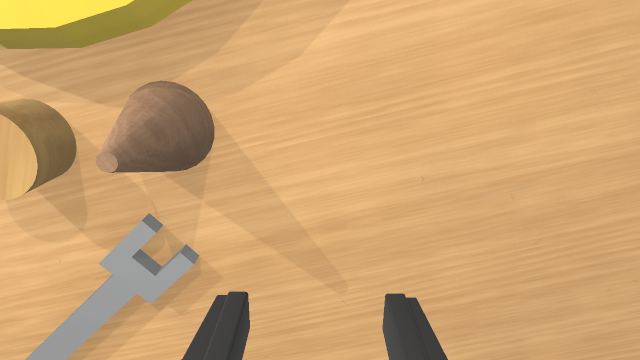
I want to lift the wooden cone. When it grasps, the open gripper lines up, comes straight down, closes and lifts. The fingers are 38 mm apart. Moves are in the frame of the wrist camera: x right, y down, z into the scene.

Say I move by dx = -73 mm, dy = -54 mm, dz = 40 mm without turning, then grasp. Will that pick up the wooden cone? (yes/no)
yes

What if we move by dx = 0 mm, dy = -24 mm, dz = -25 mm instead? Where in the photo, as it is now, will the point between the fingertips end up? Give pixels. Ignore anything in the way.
(315, 240)
